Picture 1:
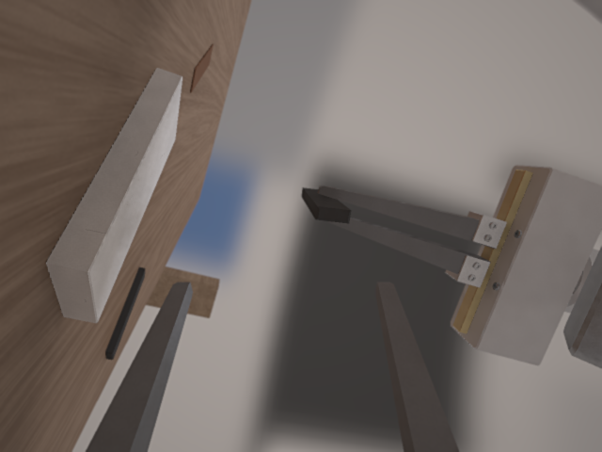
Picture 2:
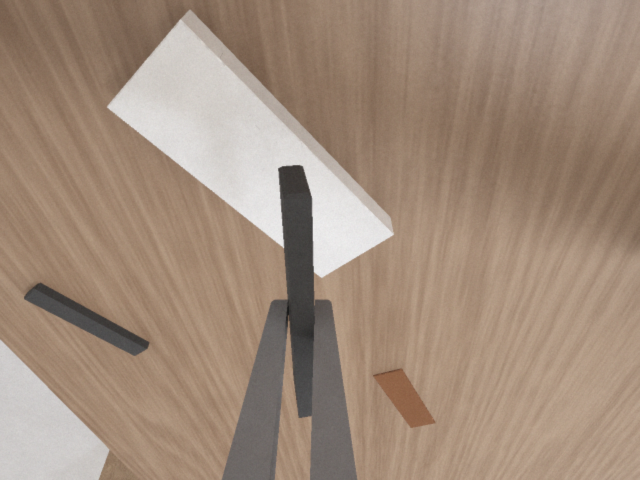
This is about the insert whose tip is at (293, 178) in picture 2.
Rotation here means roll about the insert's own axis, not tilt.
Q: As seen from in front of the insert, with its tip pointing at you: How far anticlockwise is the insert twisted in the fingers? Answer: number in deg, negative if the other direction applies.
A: 9.7
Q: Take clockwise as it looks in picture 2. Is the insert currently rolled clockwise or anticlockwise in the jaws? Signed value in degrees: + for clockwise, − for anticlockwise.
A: -9.7
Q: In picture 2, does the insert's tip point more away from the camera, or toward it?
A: toward
